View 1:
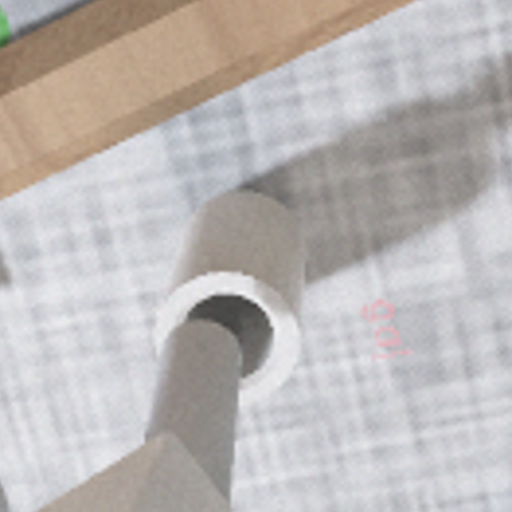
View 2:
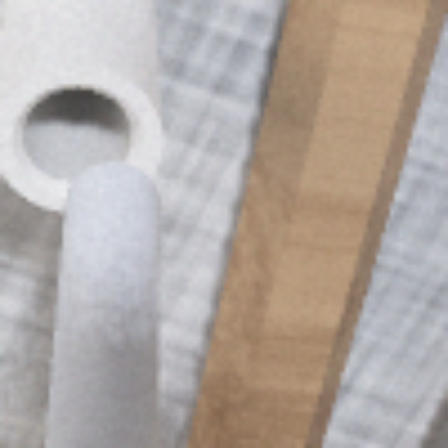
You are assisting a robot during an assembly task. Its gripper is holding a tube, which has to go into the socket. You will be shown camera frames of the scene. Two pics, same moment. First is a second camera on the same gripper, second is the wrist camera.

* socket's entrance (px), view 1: [226, 340]
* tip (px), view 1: [201, 357]
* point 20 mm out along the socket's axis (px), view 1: [209, 434]
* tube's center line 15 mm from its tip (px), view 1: [190, 435]
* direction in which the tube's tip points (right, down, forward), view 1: [0.00, -0.37, 0.93]
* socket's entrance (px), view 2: [77, 142]
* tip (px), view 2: [113, 202]
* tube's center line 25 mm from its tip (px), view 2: [103, 407]
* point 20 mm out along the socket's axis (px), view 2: [76, 282]
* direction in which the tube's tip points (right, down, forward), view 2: [0.04, -0.60, 0.80]
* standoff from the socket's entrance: 9.2 mm
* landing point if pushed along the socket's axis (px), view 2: [111, 141]
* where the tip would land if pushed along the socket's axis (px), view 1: [209, 318]
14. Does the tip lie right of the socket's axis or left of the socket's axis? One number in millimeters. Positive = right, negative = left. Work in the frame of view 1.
-2.1
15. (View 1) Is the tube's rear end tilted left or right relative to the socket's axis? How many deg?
right, 2°
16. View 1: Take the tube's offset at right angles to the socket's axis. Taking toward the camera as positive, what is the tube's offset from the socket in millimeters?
1.9 mm
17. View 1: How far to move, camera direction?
1.9 mm away from the camera.
